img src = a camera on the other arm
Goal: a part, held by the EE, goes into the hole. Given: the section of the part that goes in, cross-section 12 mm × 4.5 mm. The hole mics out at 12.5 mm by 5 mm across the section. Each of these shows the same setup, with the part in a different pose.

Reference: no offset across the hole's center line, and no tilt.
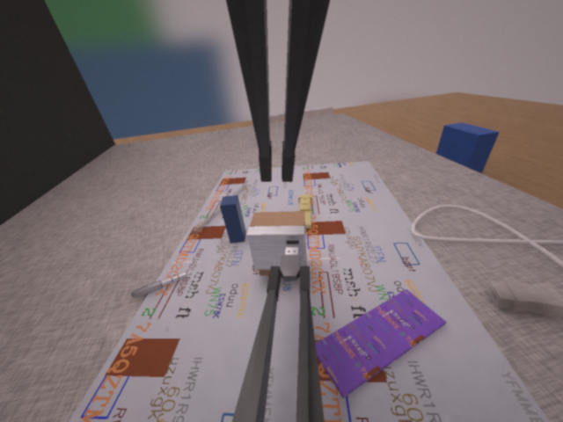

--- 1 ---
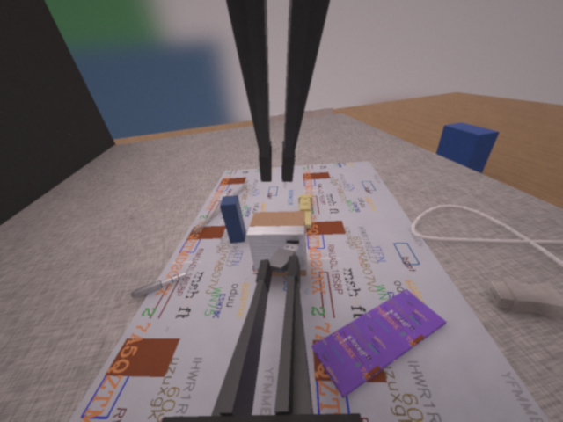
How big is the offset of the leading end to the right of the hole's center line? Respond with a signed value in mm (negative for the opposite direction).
0

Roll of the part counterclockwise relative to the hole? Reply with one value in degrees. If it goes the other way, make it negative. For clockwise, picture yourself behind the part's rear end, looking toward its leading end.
4
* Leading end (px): x=292, y=245

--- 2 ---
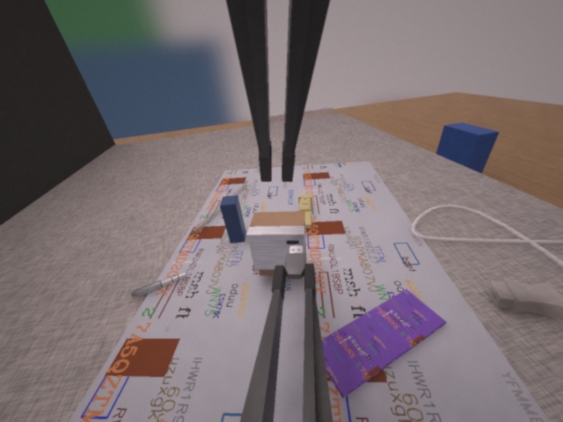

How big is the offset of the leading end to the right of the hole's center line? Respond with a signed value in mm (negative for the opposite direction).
4

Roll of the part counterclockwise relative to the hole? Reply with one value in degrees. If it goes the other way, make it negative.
2
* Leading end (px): x=296, y=247

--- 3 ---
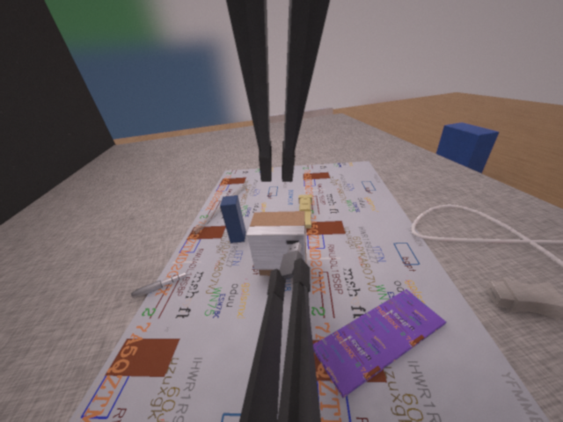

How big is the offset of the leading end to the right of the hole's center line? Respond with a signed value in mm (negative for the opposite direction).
3

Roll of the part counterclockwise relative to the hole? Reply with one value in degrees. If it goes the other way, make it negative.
31
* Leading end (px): x=295, y=245

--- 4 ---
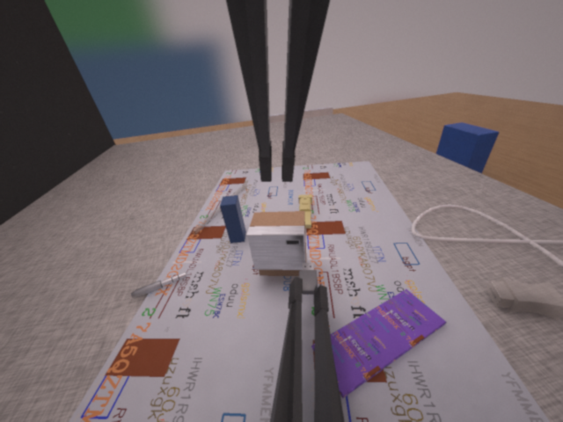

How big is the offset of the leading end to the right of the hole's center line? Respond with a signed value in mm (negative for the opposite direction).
16

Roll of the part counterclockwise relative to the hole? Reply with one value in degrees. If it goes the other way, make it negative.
4
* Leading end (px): x=308, y=264

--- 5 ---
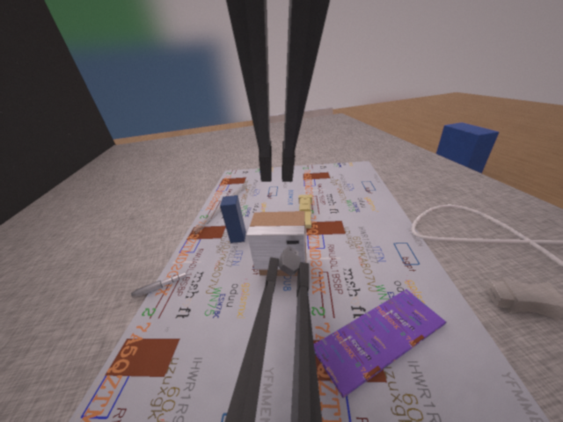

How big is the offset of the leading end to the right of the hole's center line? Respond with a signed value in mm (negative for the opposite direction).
0

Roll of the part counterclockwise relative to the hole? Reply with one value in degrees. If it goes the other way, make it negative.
-34
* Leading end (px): x=292, y=250
